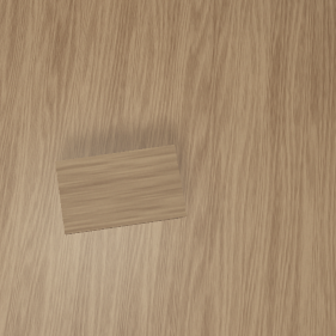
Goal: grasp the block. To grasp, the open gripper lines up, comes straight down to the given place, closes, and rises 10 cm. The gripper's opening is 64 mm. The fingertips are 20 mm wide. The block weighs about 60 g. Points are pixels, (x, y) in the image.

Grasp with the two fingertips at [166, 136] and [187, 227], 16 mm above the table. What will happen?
It's held firmly, and lifts cleanly.
